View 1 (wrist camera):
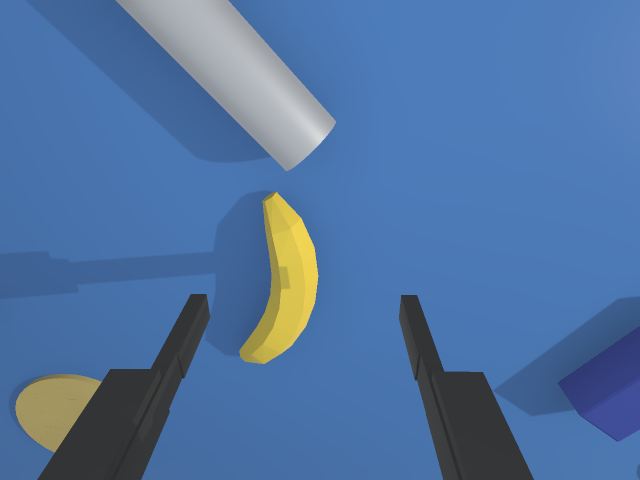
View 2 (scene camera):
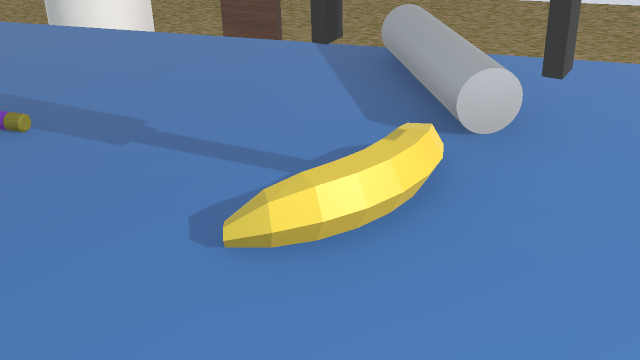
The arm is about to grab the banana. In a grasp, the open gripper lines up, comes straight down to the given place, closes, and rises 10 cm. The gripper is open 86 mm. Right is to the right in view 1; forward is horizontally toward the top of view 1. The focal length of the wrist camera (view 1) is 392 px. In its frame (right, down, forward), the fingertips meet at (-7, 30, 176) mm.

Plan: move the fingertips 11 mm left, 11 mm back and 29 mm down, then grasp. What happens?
The fingers miss it, and close on air.

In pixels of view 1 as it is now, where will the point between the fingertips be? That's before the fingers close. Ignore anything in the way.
(286, 291)

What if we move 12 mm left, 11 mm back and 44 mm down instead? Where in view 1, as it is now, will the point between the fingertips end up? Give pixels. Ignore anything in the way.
(286, 274)

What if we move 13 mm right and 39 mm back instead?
(332, 371)

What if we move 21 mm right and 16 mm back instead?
(349, 334)

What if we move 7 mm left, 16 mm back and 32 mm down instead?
(294, 295)
